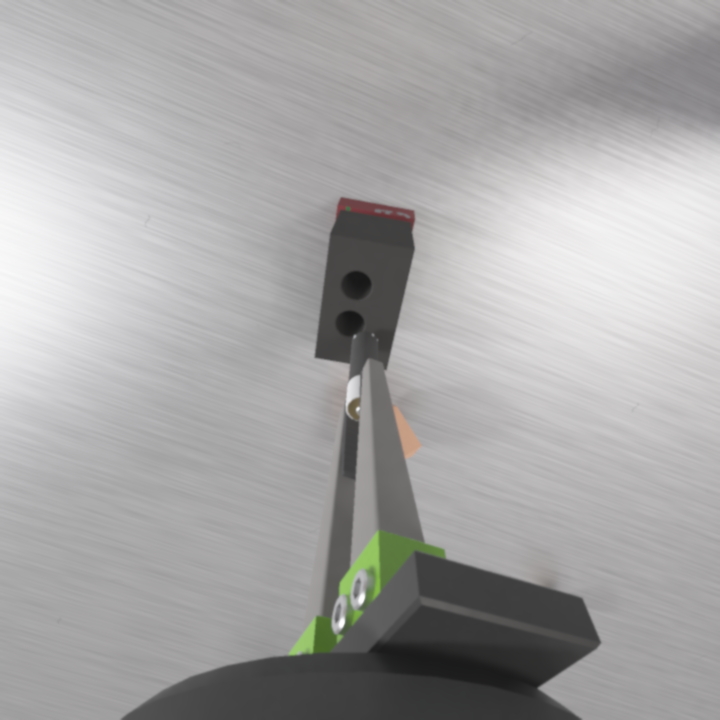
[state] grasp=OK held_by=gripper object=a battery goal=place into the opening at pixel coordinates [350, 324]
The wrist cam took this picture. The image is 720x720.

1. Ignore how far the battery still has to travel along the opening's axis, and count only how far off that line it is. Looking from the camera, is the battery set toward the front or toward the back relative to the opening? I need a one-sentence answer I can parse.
It is set toward the back.
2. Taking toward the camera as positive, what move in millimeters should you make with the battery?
5 mm
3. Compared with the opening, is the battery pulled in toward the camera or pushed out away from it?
Pushed out
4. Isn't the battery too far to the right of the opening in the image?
Yes
